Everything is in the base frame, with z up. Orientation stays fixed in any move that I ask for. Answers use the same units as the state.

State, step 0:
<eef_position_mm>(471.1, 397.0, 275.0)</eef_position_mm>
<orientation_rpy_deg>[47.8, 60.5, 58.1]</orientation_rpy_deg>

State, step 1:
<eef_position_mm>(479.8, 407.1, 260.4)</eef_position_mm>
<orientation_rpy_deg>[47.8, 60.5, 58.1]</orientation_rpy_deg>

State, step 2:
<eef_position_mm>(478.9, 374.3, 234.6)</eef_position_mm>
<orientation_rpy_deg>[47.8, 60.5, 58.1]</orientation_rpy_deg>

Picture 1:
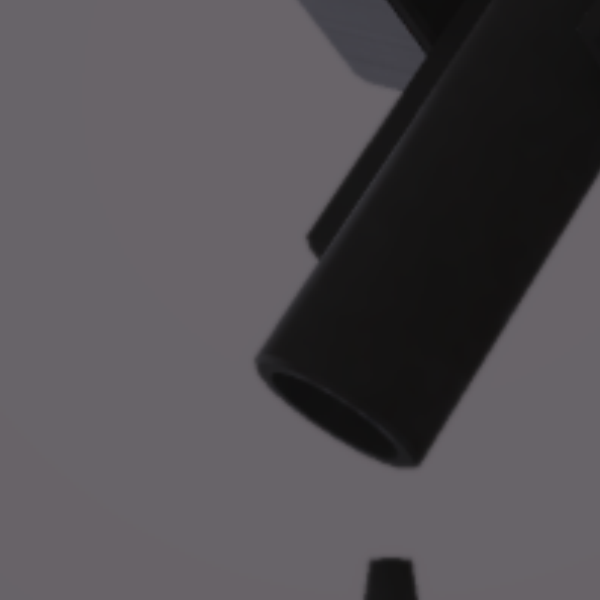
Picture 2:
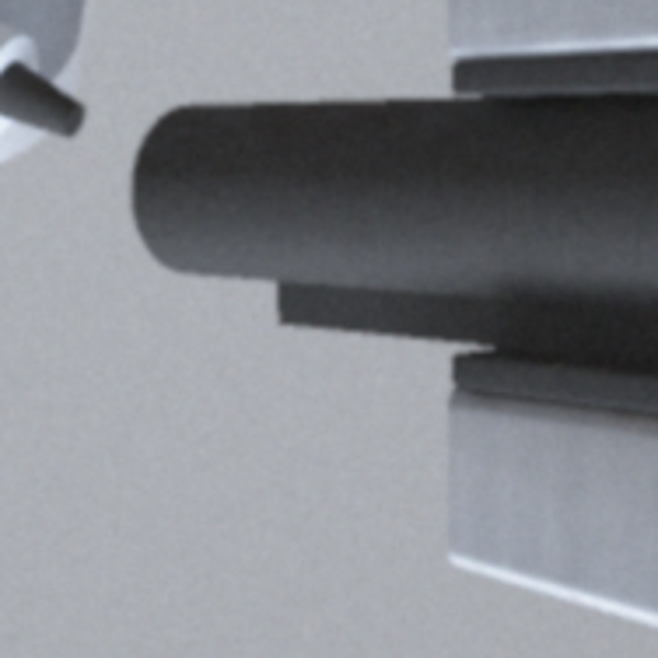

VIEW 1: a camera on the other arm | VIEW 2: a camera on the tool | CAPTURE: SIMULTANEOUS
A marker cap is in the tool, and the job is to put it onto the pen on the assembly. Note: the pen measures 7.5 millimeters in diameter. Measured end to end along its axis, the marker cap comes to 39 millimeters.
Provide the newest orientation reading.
[47.8, 60.5, 58.1]
